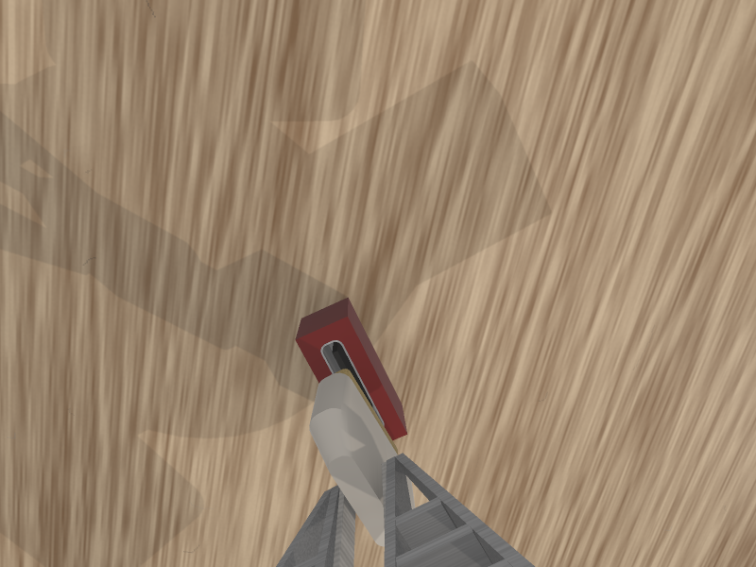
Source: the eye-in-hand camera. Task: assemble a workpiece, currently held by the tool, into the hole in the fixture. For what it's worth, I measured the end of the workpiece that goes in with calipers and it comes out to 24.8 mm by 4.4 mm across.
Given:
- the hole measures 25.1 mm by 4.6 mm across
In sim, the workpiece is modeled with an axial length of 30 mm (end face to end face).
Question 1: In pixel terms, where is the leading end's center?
(365, 414)

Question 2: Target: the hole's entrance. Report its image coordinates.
(353, 388)

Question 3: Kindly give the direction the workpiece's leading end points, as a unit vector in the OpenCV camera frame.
[-0.02, -0.24, 0.97]

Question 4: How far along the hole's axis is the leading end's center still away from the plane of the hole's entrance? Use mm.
2.9 mm

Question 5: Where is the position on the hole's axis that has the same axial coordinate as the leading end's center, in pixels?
(353, 395)

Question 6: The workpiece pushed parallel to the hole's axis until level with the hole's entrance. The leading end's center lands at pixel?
(365, 407)

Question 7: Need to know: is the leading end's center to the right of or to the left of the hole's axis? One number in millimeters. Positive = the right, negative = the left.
2.8

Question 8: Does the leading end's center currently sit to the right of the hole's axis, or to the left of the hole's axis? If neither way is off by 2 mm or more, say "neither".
right

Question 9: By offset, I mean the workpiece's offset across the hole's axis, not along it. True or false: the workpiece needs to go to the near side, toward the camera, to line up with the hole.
True

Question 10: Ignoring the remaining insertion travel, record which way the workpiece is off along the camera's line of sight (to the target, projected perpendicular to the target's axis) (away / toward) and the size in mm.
Away, 5.0 mm

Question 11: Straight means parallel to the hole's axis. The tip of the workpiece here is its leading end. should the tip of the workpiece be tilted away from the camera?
no

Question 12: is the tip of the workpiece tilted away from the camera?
yes

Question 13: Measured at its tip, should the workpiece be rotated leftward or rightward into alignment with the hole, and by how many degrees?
Leftward, 2°

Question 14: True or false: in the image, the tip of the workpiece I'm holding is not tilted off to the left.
True

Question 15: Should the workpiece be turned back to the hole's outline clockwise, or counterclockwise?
clockwise

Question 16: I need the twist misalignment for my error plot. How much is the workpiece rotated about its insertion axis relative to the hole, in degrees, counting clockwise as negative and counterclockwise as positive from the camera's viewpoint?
4°

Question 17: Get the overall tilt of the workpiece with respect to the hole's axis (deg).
3 degrees
